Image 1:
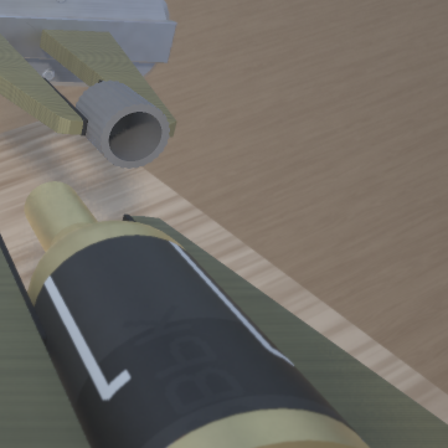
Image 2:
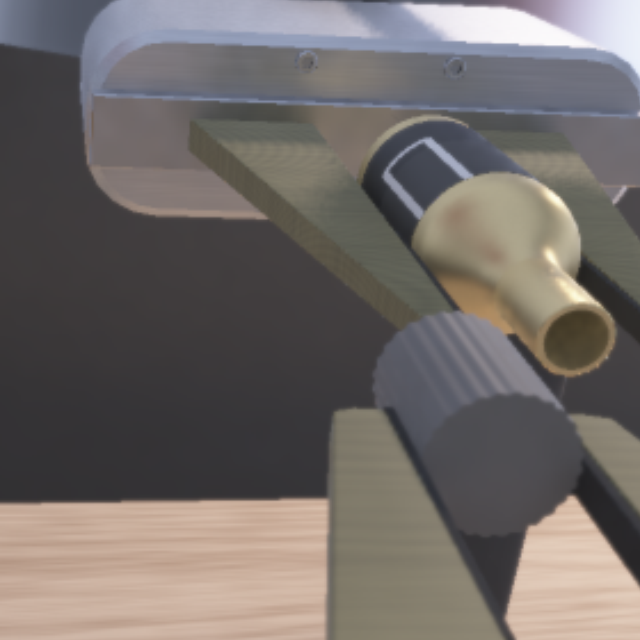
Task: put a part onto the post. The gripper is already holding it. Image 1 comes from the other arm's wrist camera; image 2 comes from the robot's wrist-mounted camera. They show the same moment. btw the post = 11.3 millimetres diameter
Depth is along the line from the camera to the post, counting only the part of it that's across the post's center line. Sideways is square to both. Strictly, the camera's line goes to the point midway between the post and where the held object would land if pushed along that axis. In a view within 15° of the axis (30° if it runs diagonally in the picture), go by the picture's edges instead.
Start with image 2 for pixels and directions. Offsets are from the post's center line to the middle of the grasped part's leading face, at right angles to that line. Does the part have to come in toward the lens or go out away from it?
out
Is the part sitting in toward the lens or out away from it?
in
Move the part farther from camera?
Yes
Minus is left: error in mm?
-15.6 mm
